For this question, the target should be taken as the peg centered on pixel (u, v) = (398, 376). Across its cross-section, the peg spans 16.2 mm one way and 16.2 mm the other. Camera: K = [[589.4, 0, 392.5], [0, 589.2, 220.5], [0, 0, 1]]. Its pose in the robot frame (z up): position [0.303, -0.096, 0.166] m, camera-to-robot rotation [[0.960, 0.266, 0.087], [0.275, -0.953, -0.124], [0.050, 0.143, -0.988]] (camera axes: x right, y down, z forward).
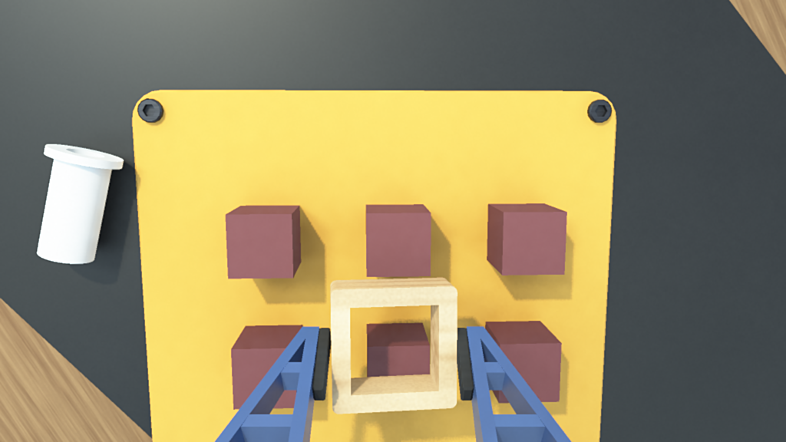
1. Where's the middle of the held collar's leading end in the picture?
(389, 336)
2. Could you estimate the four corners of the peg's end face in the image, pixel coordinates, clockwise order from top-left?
(367, 346), (429, 345), (429, 404), (367, 406)
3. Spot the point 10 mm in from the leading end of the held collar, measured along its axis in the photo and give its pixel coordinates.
(394, 349)
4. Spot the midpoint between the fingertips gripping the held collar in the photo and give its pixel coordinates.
(392, 333)
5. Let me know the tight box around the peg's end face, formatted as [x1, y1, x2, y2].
[367, 345, 429, 406]
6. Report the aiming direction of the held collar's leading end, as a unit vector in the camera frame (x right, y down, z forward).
[-0.11, -0.09, 0.99]
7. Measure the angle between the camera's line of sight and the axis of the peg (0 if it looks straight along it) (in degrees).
23
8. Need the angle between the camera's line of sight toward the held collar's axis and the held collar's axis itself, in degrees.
17
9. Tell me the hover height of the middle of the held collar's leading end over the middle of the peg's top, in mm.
12
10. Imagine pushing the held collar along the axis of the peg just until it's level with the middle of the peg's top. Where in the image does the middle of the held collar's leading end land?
(387, 320)
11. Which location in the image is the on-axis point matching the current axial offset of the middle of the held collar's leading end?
(401, 395)
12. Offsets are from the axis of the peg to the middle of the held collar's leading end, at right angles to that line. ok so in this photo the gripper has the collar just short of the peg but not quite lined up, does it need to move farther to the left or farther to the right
farther to the right
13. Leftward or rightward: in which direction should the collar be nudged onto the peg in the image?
Rightward
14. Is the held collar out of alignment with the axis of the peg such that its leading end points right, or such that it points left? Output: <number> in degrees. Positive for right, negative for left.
-4
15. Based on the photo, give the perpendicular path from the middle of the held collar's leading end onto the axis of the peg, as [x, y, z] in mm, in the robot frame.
[6.8, -13.6, 0.0]
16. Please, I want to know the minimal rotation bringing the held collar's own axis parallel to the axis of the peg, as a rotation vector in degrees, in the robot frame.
[4, -3, 0]
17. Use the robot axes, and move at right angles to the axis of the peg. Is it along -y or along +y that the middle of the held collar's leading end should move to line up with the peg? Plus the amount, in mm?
14 mm -y
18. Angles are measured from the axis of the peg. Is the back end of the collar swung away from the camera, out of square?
No
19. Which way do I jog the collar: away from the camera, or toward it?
away
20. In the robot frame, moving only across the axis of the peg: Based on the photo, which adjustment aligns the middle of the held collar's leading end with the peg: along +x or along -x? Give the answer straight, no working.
+x
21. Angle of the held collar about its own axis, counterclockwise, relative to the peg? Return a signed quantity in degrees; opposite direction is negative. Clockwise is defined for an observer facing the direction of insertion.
0
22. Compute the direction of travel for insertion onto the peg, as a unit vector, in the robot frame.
[0.00, 0.00, -1.00]
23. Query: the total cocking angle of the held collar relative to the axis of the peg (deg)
5
